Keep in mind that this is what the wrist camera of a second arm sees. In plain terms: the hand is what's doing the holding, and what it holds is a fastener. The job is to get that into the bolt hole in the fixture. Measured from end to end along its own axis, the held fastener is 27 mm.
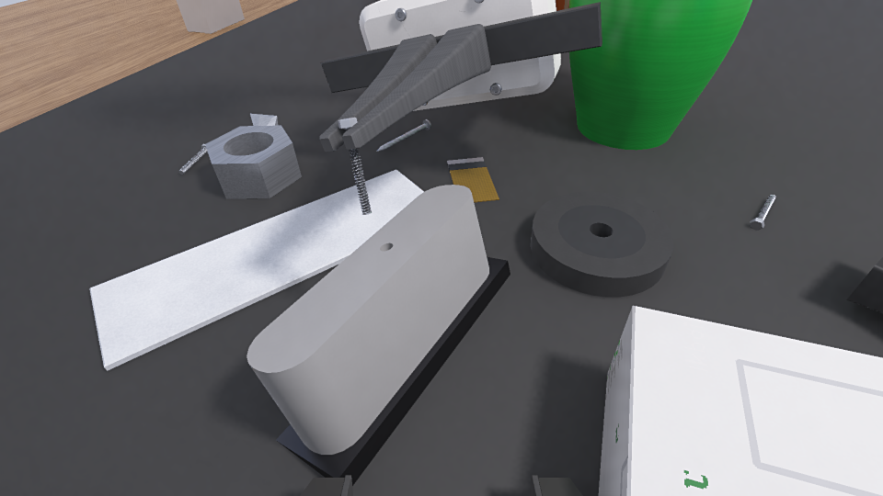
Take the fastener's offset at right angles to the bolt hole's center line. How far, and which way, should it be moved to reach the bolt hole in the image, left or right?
1.9 mm right
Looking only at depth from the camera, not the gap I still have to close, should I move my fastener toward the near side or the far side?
Toward the far side.
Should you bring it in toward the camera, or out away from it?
Out away from it
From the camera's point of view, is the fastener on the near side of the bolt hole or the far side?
The near side.
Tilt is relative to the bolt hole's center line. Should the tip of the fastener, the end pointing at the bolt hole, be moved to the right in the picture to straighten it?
Yes
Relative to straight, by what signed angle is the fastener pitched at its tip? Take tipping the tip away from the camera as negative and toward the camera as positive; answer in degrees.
+14°
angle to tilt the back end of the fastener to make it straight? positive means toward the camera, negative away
+14°
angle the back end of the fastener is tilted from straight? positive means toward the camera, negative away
-14°
